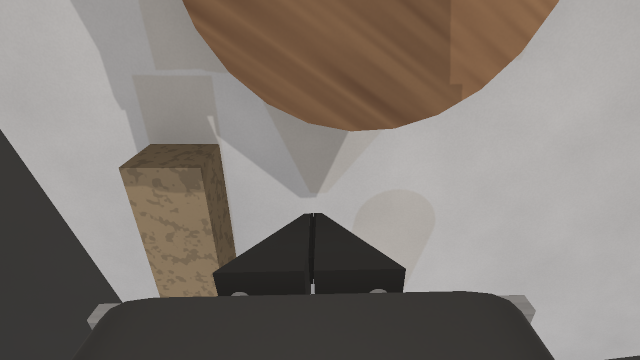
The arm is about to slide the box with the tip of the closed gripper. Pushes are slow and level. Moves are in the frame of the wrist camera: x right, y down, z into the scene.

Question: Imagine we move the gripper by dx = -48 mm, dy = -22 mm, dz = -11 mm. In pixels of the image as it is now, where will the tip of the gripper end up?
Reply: [185, 170]

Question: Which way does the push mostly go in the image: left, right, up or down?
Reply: left

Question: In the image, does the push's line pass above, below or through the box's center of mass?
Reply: Above it

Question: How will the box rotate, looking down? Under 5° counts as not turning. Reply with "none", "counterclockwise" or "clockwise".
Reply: counterclockwise
